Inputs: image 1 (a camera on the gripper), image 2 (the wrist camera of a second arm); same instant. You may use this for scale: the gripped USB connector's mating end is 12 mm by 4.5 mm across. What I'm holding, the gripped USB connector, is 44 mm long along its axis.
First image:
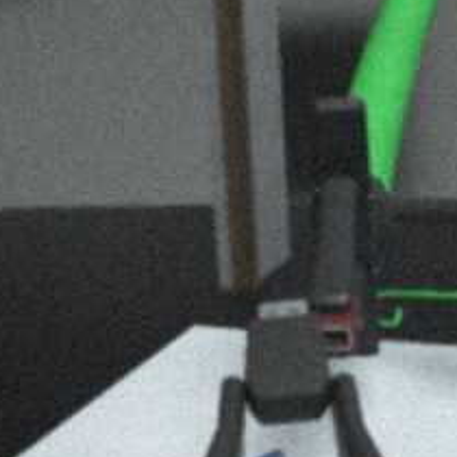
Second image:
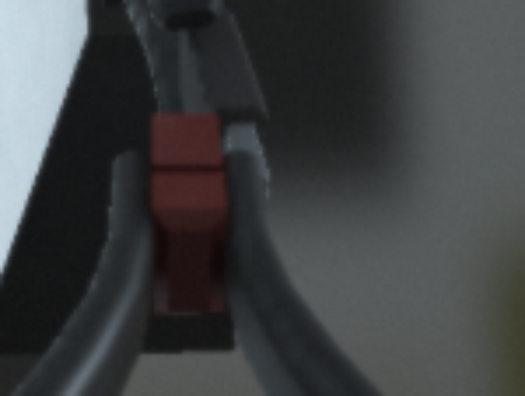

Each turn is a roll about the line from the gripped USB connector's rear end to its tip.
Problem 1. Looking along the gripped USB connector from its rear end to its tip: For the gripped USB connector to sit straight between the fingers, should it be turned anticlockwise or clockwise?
clockwise
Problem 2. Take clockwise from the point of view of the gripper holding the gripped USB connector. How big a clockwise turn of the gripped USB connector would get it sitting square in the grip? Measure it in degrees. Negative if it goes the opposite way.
5
